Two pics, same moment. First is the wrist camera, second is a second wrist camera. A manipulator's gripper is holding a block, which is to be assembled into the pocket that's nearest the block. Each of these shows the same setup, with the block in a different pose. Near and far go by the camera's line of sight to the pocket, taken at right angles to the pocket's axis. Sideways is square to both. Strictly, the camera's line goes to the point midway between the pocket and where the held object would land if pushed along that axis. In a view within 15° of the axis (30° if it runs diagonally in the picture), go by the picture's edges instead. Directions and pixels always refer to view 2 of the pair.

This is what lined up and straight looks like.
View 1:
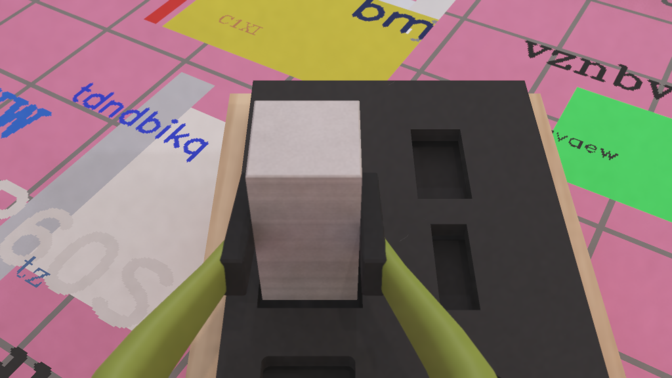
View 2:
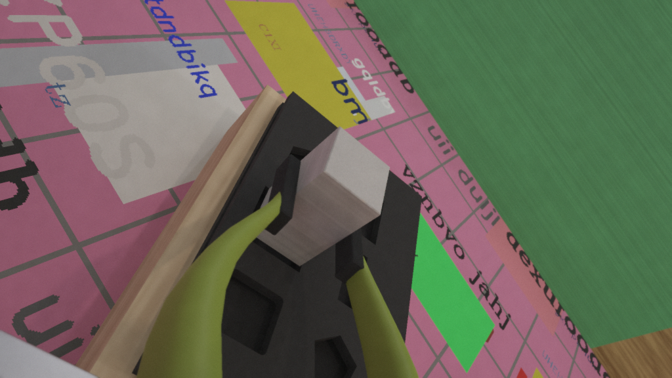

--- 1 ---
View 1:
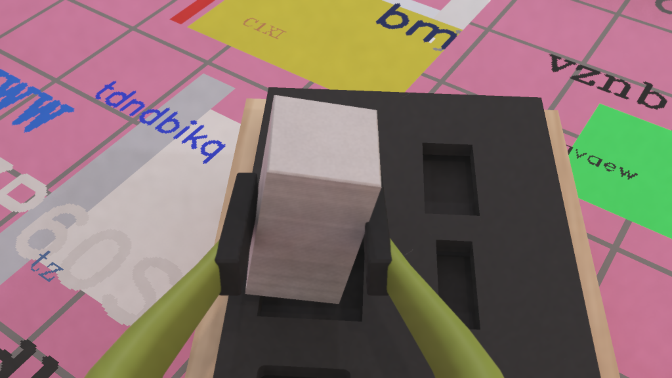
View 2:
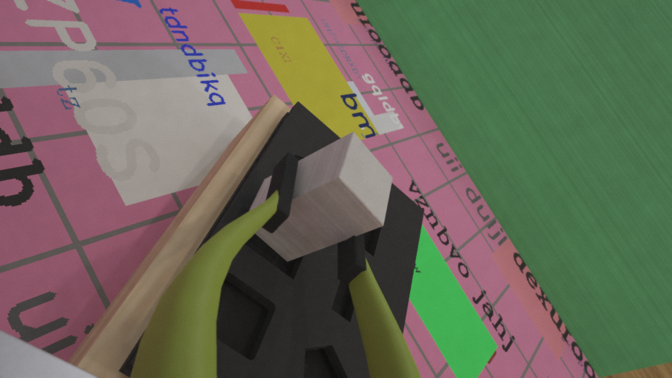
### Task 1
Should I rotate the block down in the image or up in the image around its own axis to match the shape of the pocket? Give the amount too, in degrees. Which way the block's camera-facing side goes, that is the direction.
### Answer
3° up
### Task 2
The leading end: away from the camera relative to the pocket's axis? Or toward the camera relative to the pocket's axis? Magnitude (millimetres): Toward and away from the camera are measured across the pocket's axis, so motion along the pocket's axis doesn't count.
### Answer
0.4 mm toward
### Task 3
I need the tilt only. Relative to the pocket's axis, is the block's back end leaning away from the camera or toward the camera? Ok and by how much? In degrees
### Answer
4° away

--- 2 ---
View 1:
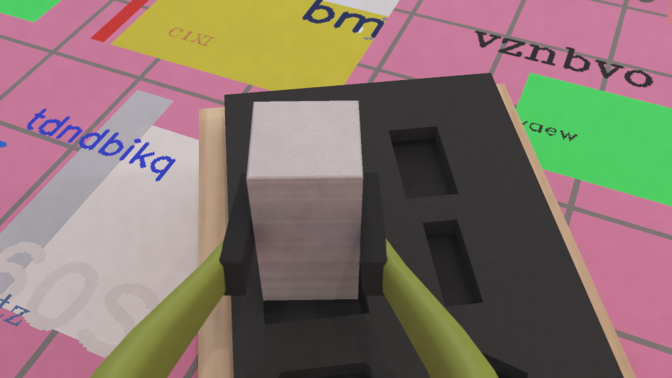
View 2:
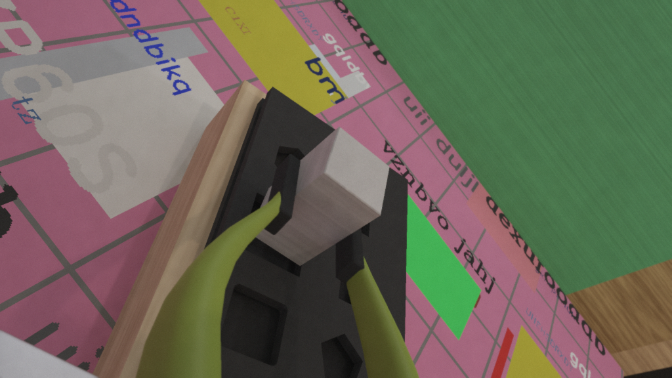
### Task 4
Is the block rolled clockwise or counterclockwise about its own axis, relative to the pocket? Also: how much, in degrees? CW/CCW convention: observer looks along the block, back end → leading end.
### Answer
6° clockwise
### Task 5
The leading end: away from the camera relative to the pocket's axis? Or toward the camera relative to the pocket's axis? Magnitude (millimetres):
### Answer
1.7 mm away
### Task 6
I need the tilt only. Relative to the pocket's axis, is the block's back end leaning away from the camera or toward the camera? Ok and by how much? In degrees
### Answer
0°

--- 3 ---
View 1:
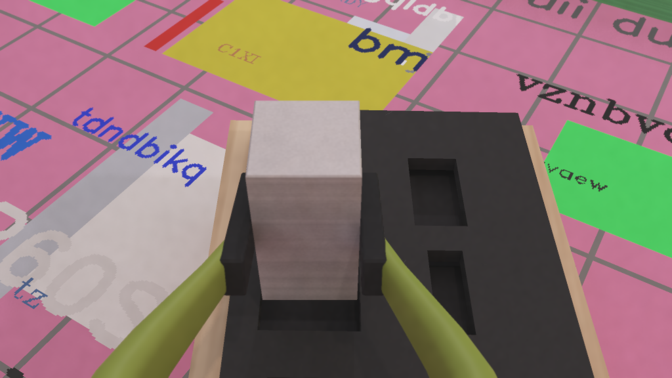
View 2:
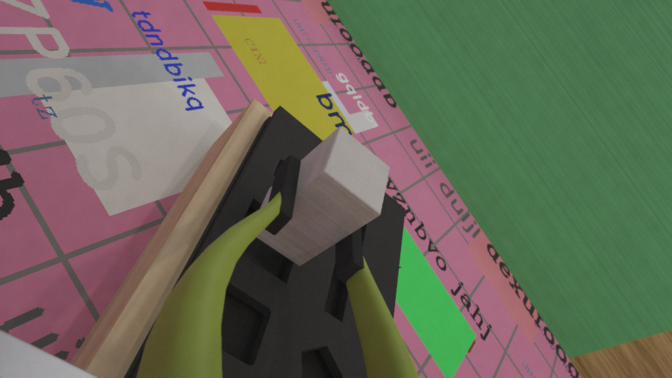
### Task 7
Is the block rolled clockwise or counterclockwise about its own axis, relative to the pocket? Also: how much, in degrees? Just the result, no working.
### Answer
0°
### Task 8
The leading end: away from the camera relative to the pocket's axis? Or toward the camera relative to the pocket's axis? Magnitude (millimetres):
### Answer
1.9 mm away
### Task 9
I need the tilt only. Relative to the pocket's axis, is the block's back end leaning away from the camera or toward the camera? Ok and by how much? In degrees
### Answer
3° toward
